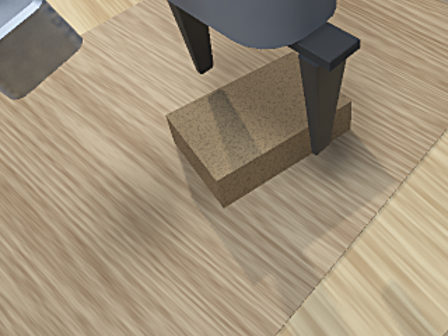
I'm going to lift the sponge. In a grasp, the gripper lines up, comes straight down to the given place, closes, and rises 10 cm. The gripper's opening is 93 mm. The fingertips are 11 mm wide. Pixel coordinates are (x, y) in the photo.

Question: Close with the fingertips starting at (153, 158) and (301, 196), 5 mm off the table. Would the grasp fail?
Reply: Yes
